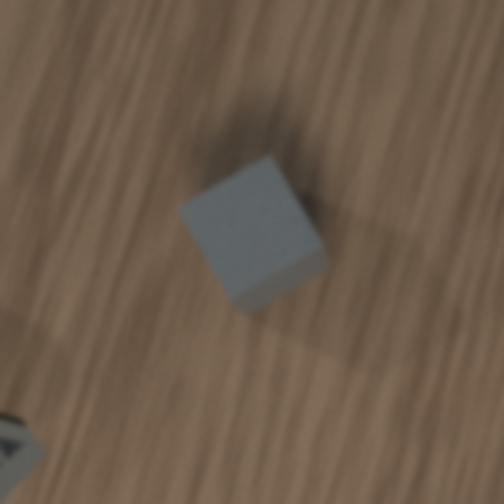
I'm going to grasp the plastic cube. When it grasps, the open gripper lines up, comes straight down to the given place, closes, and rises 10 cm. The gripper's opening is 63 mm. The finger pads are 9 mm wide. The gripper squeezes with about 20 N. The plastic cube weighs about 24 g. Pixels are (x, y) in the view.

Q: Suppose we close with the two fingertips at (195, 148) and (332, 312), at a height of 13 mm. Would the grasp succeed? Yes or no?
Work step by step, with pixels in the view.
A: Way in: clear.
The fingers overlap it by 17 mm from their tips.
Width at the pads: 31 mm
Once gripped, the pads press on it about 5° from head-on.
Weight: about 24 g
Center of mass: (257, 239), 3 mm horizontally from the middle of where it's gripped
The pads can hold that.
Answer: Yes
